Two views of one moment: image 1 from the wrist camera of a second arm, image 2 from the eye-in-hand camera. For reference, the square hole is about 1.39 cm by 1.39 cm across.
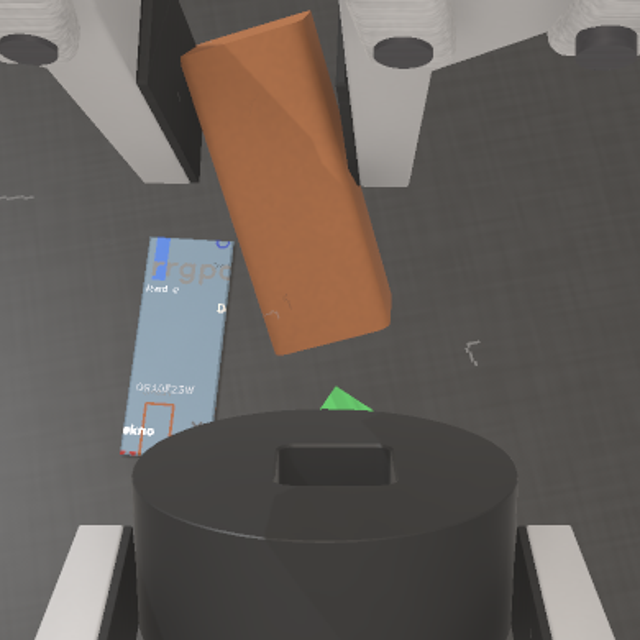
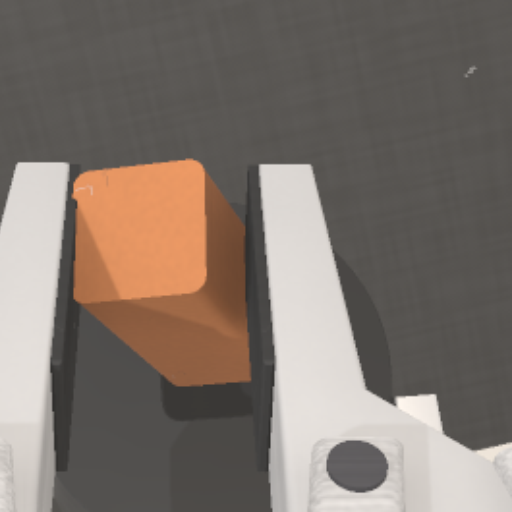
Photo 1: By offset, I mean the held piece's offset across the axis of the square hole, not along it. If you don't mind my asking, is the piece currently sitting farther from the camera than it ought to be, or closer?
closer
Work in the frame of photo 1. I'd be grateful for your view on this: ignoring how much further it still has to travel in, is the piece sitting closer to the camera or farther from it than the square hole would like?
closer
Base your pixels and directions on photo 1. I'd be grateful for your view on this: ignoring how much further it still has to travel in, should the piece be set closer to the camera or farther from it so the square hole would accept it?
farther
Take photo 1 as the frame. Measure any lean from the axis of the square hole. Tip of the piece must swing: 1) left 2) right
1
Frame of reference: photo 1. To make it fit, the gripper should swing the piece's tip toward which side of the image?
Left
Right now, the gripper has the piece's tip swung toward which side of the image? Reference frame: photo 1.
Right
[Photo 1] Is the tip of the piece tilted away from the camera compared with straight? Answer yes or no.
yes
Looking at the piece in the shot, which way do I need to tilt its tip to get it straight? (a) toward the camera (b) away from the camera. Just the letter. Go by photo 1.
a
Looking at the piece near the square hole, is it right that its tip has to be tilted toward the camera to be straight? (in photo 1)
Yes
